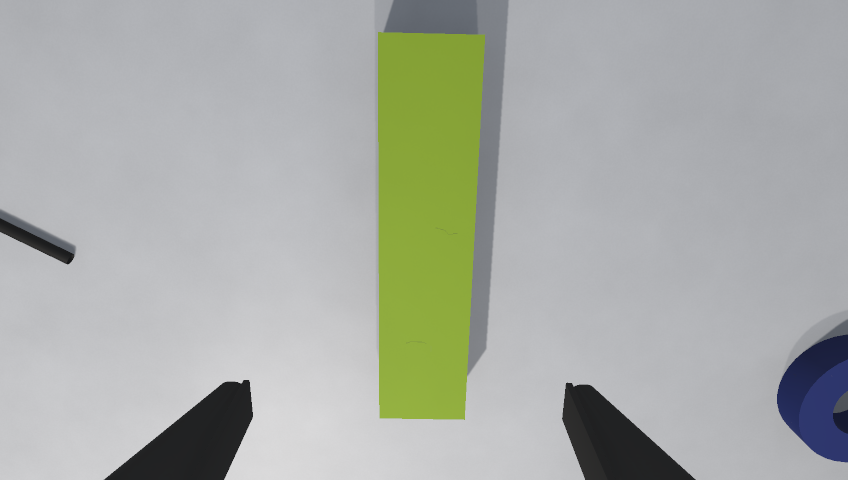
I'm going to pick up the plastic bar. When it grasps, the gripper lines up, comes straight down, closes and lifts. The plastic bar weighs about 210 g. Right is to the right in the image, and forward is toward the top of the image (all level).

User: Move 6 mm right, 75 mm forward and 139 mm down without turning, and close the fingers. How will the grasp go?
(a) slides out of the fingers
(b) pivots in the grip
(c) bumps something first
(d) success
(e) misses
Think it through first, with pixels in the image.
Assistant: Open fingertips: (341, 59) and (515, 62)
Their height above the table: 13 mm
Way in: clear.
The fingers overlap it by 17 mm from their tips.
Width at the pads: 42 mm
Once gripped, the pads press on it head-on.
Weight: about 210 g
Center of mass: (426, 237), 80 mm horizontally from the middle of where it's gripped
The pads can hold that.
Answer: d

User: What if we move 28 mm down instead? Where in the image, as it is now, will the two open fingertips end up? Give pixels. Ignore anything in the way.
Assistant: (279, 341) and (540, 344)

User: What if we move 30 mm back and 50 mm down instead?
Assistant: (302, 386) and (521, 388)

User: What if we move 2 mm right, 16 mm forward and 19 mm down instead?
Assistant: (272, 301) and (557, 304)

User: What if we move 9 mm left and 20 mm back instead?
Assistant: (225, 465) and (523, 468)

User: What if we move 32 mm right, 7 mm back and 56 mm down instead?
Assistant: (394, 318) and (615, 320)

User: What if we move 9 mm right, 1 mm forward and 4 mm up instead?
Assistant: (283, 405) and (605, 408)
